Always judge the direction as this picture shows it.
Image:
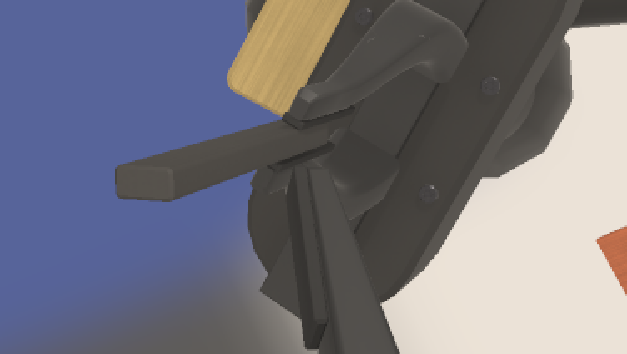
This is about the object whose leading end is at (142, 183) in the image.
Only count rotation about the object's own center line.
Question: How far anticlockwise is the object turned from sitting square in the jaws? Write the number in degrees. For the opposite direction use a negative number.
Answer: 29

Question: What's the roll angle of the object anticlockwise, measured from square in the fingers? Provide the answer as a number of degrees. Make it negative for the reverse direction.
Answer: 29
